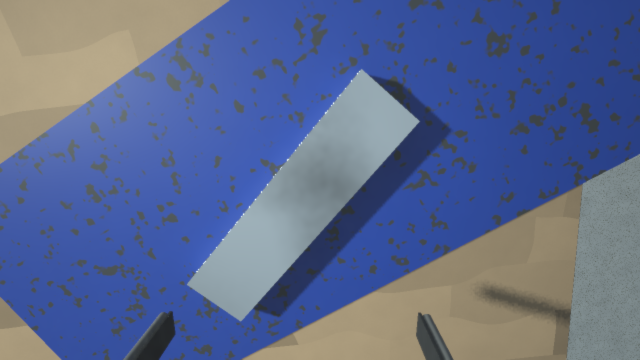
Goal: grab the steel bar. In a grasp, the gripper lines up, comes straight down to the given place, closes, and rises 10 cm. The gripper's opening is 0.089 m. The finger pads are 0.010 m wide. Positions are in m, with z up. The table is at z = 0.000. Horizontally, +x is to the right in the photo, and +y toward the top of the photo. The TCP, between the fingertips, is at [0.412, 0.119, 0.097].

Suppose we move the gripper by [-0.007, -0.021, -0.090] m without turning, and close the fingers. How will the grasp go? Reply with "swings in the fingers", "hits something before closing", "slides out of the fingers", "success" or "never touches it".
hits something before closing

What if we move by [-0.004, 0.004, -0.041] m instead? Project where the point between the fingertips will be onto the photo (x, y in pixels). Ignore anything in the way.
[293, 259]

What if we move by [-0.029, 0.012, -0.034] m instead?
[240, 250]

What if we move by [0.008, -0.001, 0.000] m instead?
[317, 326]

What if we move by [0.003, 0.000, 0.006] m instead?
[303, 336]
